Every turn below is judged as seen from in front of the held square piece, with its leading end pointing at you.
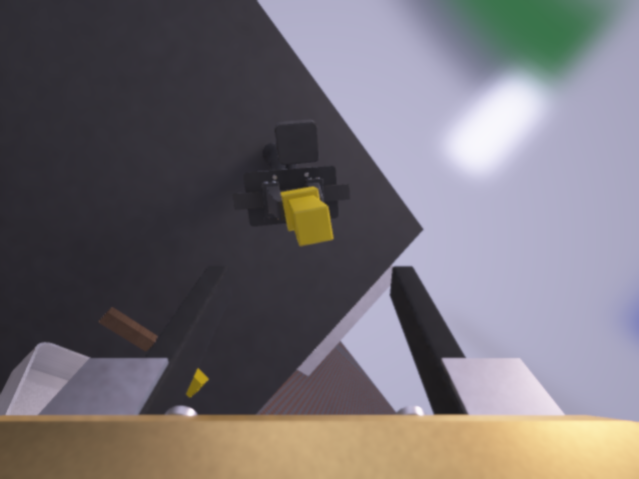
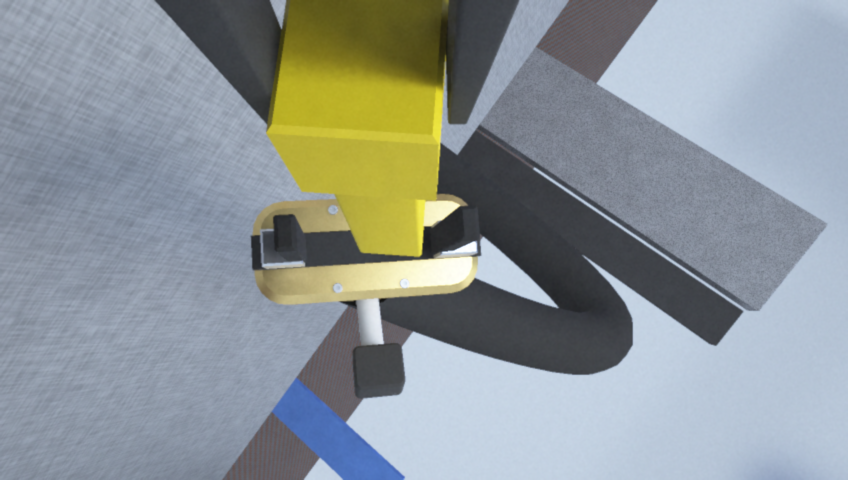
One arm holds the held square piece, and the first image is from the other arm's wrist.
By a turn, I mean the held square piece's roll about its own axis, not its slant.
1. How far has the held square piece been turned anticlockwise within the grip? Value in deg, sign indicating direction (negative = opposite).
5

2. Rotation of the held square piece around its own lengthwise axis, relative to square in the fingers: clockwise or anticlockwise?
anticlockwise
